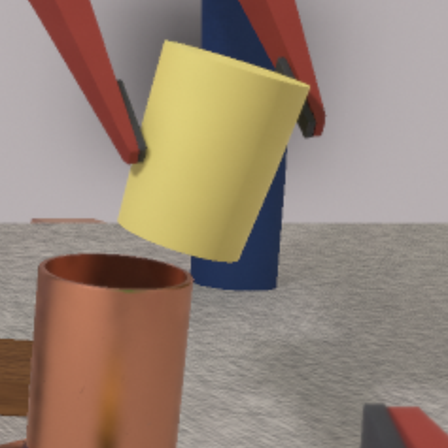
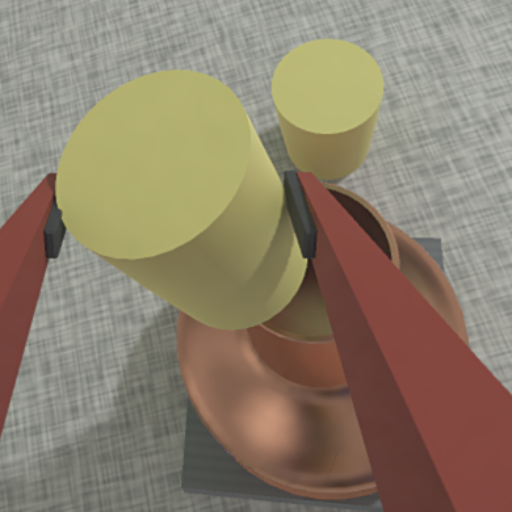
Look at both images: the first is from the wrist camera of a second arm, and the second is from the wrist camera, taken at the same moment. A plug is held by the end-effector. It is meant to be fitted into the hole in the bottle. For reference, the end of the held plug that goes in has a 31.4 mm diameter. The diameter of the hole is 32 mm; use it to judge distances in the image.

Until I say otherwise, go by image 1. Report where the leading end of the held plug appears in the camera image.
[178, 239]
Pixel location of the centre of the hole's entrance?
[115, 270]
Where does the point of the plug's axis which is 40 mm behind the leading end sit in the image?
[235, 68]
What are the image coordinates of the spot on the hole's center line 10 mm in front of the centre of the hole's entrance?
[119, 227]
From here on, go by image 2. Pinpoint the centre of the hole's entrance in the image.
[310, 256]
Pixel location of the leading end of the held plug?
[236, 257]
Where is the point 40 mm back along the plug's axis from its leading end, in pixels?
[151, 161]
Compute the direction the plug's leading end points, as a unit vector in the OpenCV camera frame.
[0.41, 0.53, 0.74]
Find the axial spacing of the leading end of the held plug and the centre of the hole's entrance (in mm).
7.2 mm
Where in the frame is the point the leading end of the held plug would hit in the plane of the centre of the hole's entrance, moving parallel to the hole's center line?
[240, 270]
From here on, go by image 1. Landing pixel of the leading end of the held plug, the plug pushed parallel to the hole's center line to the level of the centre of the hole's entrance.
[175, 269]
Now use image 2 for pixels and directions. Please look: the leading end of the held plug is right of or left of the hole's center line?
left
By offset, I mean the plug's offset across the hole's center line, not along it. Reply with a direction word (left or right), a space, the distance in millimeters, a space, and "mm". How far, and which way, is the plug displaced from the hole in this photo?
left 14.6 mm
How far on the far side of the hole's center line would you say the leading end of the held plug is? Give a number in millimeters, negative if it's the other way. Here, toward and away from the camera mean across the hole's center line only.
-0.3
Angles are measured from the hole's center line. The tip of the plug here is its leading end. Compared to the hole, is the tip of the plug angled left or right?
Right.
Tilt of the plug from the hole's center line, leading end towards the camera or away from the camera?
towards
